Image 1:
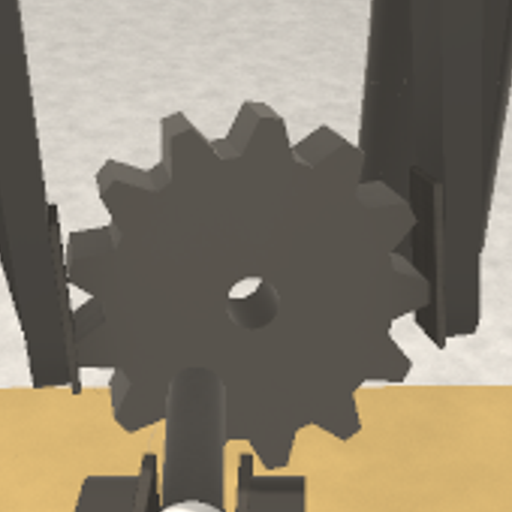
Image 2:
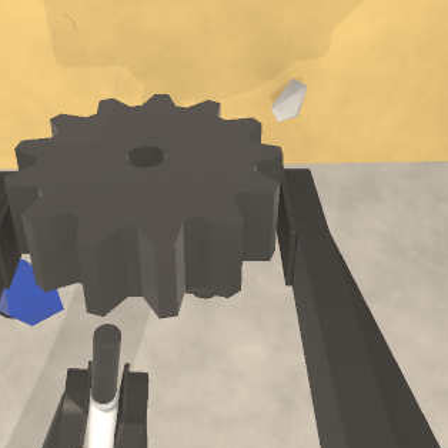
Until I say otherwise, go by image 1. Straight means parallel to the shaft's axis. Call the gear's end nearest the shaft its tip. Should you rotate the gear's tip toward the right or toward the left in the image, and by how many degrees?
Toward the left, 7.4°
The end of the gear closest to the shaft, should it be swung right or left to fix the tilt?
It should be swung left.
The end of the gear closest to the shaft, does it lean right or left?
It leans right.
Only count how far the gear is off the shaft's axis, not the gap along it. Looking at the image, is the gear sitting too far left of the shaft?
No
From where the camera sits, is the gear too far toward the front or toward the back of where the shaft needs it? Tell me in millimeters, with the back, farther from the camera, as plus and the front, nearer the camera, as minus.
+5.1 mm
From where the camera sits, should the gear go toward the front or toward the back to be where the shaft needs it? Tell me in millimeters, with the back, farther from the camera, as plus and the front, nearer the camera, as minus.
-5.1 mm
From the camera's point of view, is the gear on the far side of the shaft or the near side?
The far side
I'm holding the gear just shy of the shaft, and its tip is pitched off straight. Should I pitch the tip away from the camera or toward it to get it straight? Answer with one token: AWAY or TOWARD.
AWAY
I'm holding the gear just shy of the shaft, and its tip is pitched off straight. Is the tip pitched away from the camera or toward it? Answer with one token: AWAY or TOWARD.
TOWARD
